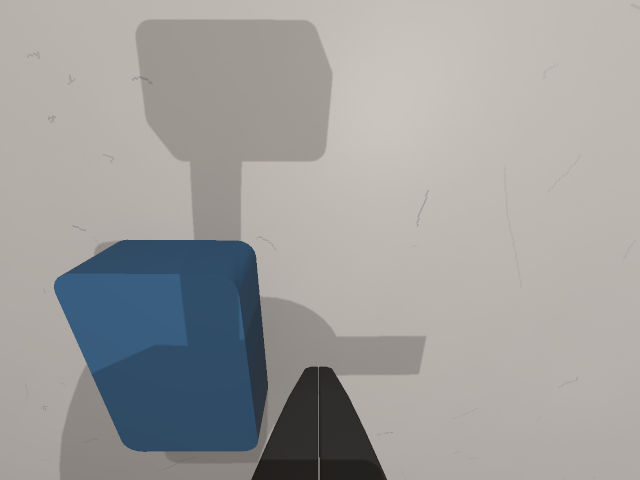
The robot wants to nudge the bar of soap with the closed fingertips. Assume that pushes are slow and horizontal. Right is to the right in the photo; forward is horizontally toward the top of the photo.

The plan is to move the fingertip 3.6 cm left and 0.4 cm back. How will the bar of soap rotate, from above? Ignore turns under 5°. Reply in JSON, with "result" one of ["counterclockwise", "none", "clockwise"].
{"result": "clockwise"}

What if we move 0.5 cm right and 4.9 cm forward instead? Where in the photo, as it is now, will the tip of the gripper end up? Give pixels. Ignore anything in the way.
[332, 258]
